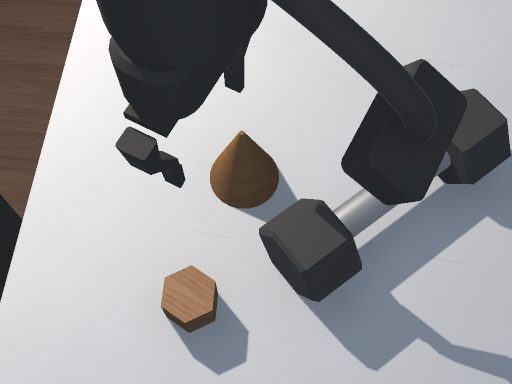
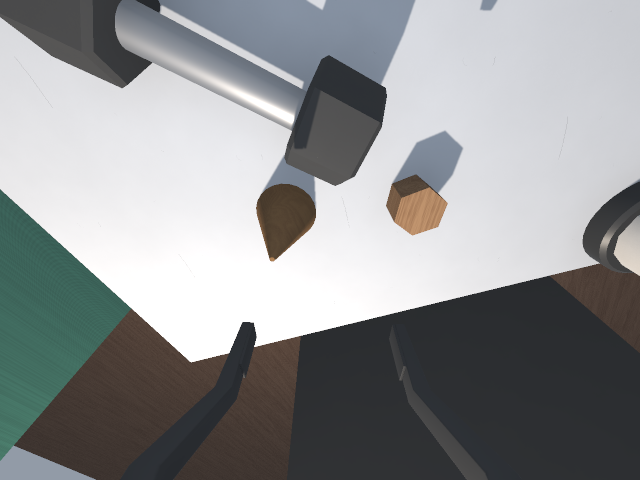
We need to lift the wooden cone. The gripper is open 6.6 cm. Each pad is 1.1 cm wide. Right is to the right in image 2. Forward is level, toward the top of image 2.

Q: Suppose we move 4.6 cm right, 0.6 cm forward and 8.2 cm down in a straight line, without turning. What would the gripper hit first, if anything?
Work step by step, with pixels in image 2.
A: Path of the gripper's tip: [322, 330] to [385, 235]
Height above the table: 12.3 cm to 4.1 cm
Nothing is in the way.
Answer: Nothing
